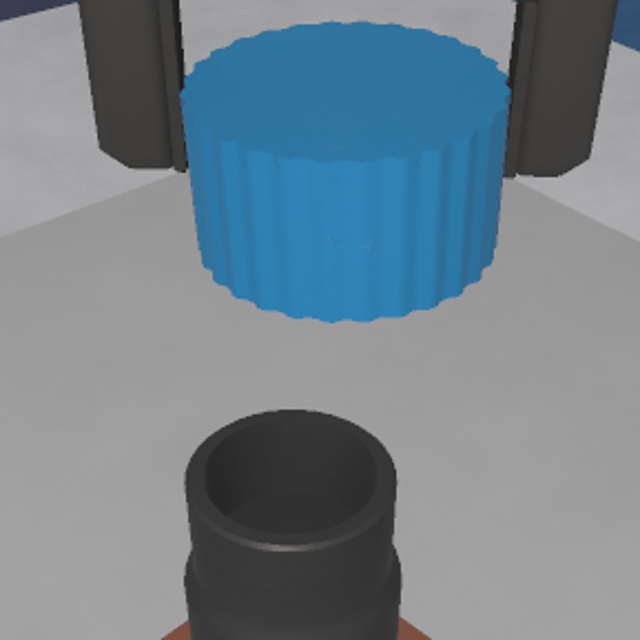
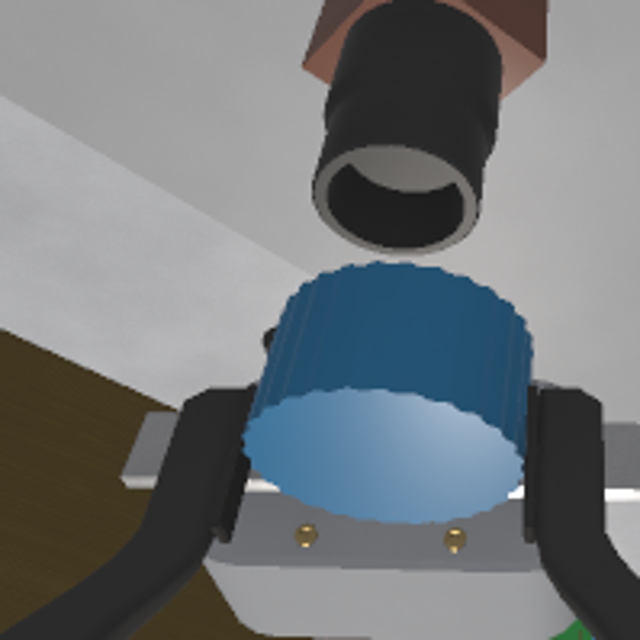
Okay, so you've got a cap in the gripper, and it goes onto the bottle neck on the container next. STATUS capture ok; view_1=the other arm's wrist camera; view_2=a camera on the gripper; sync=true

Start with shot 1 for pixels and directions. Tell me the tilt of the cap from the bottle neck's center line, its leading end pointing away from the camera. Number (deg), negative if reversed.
0
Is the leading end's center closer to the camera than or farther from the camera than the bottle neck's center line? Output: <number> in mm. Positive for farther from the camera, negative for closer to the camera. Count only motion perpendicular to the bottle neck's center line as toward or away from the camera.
6
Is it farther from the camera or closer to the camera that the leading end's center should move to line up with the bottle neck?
closer
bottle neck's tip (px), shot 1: (291, 473)
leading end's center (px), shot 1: (347, 237)
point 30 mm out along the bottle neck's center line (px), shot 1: (286, 268)
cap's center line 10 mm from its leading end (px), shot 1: (346, 153)
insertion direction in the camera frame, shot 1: [-0.02, 0.71, 0.70]
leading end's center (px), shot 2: (408, 340)
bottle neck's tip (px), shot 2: (396, 204)
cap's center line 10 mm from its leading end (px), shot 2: (395, 407)
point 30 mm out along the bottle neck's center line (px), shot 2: (365, 362)
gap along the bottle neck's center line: 31 mm
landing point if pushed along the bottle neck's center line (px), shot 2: (433, 179)
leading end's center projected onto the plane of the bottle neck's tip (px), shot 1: (343, 444)
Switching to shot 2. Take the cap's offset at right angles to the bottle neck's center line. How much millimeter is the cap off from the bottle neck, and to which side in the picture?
5 mm to the right
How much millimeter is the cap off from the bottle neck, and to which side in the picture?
5 mm to the right
